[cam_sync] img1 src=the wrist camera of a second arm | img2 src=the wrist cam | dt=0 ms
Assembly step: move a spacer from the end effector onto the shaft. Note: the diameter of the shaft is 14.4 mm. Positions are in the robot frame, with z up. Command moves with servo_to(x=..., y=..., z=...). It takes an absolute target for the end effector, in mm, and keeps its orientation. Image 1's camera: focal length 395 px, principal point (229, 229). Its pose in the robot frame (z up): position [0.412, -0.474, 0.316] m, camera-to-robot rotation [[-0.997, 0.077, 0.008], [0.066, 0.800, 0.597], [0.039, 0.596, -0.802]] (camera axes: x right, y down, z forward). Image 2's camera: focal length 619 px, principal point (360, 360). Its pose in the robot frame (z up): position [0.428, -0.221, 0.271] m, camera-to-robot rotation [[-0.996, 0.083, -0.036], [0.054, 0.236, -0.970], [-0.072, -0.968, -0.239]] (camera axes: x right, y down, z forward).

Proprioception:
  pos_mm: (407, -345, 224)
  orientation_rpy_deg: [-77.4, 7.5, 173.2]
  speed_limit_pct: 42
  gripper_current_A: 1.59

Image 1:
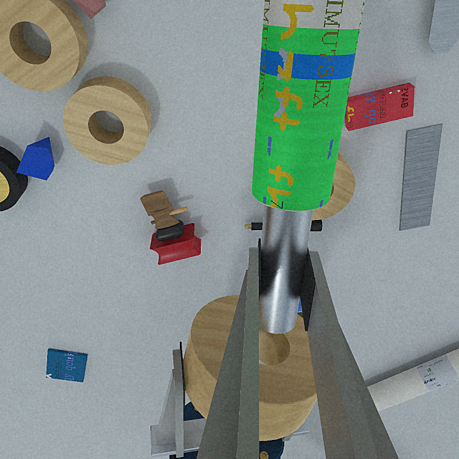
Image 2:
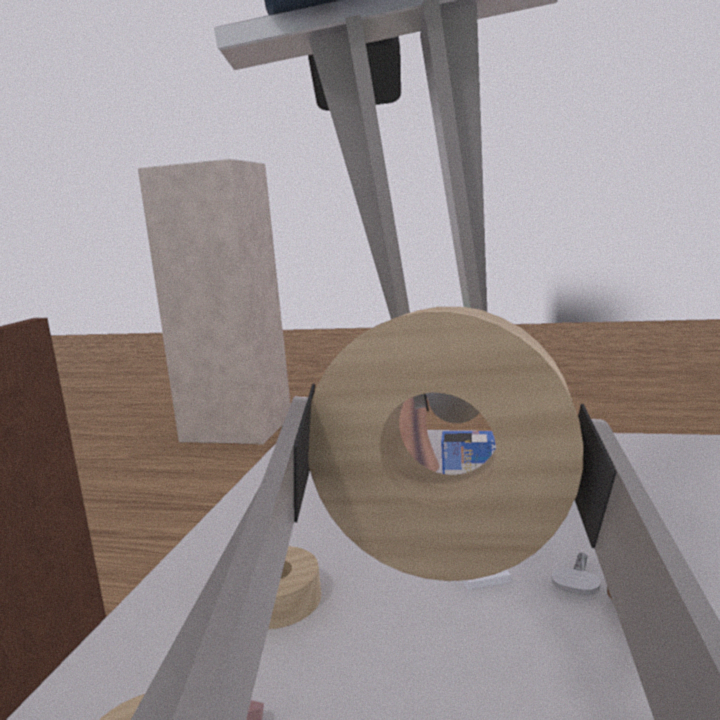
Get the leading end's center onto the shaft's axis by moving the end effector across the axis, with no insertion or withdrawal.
servo_to(x=404, y=-345, z=228)
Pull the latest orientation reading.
[-77.4, 7.5, 173.2]
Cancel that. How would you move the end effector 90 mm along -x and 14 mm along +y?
servo_to(x=317, y=-331, z=224)
